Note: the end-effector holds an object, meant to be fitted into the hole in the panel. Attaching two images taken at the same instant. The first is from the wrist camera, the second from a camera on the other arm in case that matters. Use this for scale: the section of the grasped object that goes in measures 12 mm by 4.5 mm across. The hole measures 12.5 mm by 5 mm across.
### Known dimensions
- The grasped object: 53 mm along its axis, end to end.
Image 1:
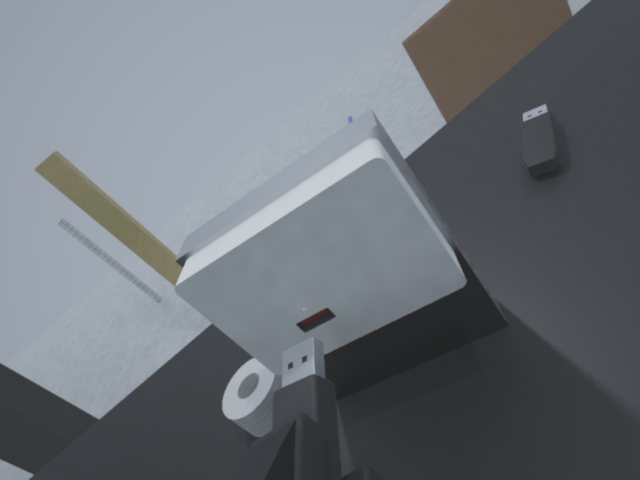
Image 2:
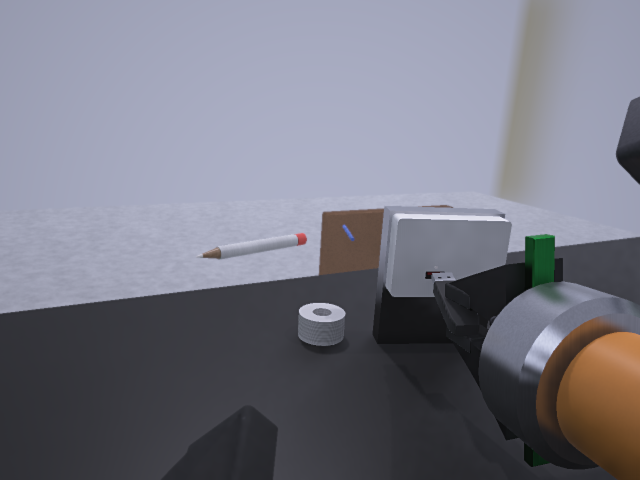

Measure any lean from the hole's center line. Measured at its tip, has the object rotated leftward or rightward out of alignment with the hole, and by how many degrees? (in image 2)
Rightward, 5°
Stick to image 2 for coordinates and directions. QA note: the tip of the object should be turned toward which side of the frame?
Left
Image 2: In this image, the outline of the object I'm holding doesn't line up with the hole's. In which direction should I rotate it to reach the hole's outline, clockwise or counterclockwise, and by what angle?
Clockwise, 6°.
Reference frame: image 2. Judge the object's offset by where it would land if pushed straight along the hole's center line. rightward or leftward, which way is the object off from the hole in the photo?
leftward
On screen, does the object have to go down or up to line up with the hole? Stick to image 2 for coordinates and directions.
Down
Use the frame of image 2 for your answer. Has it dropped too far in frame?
No
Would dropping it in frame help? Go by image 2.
Yes
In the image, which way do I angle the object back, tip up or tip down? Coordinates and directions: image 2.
Tip down
